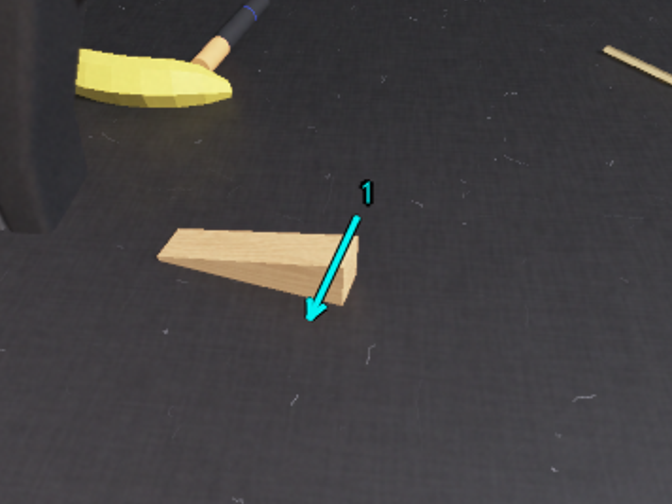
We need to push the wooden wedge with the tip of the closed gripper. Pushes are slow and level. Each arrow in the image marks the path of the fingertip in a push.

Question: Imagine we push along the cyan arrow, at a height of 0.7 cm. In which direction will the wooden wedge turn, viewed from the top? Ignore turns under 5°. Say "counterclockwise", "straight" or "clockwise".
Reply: clockwise
